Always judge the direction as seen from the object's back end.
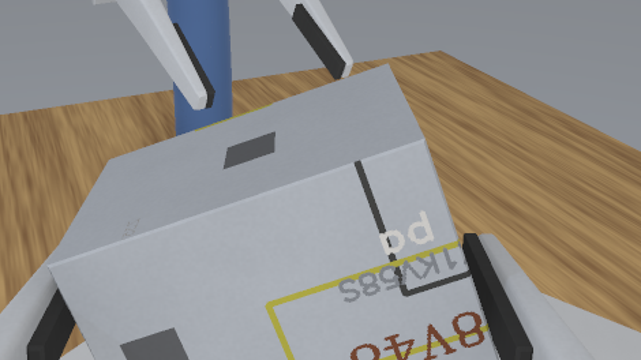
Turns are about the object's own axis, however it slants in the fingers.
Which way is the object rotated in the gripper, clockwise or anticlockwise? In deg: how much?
anticlockwise, 21°
